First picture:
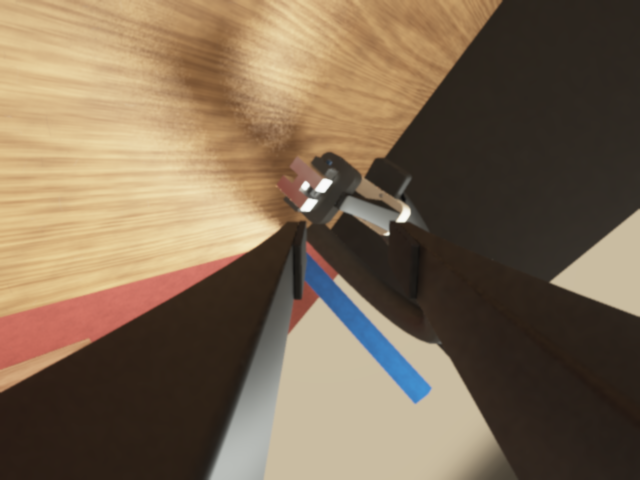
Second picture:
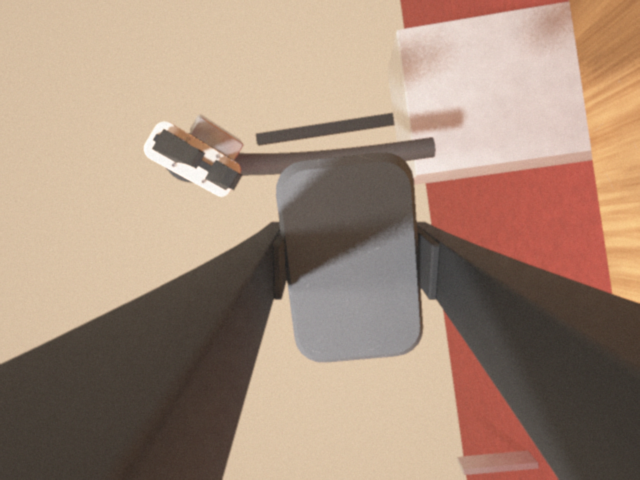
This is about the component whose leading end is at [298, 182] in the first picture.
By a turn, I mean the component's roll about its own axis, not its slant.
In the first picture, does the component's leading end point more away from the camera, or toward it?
Toward
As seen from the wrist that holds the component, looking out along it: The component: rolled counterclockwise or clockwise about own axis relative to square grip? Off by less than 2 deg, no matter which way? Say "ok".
Counterclockwise
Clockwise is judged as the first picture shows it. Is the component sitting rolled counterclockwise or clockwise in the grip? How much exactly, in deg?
Clockwise, 6.2 deg
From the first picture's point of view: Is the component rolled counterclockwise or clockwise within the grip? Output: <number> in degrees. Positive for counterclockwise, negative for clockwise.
-6.2
